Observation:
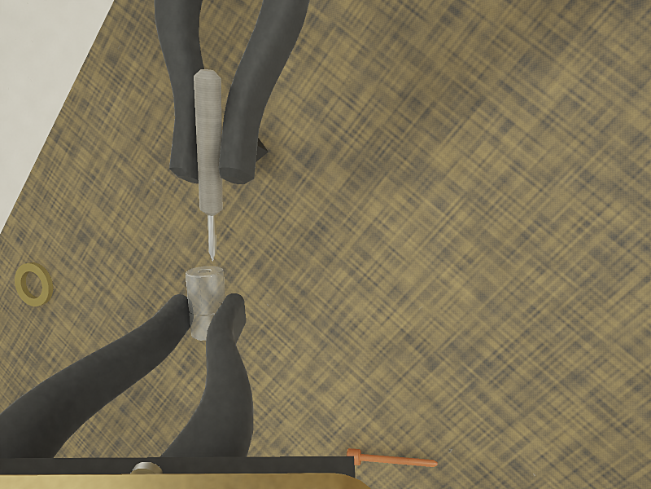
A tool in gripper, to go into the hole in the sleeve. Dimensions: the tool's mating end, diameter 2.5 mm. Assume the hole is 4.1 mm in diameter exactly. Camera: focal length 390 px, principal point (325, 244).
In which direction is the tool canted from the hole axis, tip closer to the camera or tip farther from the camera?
farther

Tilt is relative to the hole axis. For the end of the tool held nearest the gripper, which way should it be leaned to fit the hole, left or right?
left

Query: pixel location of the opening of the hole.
(204, 270)

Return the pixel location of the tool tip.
(212, 260)

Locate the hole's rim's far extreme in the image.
(204, 269)

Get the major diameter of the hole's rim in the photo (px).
12

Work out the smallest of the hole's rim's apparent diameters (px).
3

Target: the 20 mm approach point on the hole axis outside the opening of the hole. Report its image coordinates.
(199, 214)

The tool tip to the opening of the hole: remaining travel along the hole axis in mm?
4 mm

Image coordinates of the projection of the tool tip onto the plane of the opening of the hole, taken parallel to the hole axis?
(213, 270)
